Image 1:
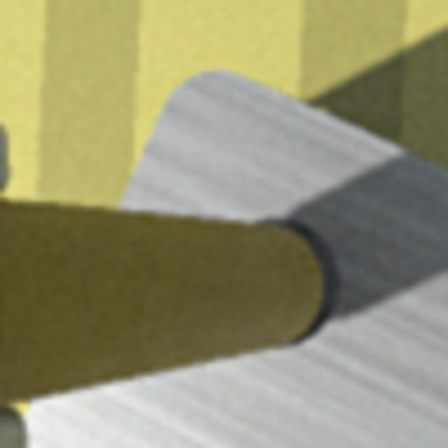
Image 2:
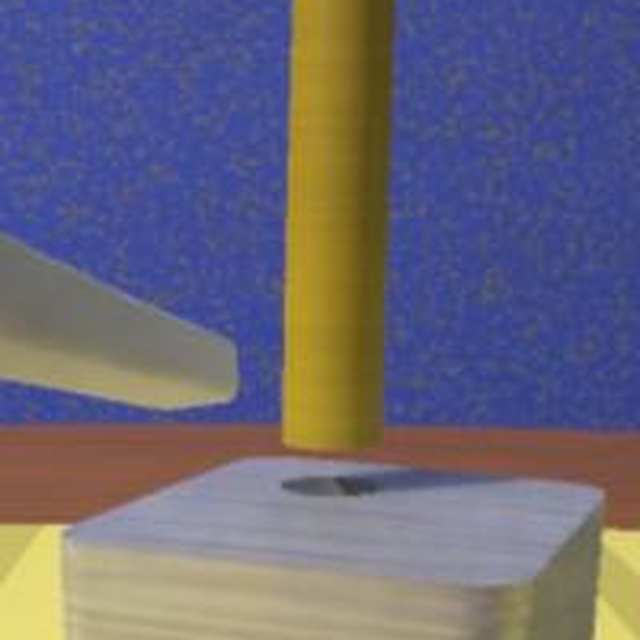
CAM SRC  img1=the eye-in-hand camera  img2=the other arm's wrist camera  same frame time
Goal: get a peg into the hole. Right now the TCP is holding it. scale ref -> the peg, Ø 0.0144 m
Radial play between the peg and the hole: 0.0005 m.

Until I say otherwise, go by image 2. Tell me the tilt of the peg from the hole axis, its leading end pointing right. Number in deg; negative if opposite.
0.0
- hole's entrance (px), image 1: (275, 283)
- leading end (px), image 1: (260, 286)
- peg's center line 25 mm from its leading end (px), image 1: (196, 290)
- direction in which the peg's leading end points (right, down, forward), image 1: [0.30, -0.08, 0.95]
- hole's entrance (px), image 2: (331, 486)
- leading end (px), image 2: (332, 442)
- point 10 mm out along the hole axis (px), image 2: (333, 418)
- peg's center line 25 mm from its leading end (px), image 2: (336, 270)
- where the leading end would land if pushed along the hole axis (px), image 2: (331, 486)
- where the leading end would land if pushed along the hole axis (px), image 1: (274, 285)

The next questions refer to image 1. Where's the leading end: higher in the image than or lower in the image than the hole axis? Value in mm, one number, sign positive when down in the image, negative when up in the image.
+0.3
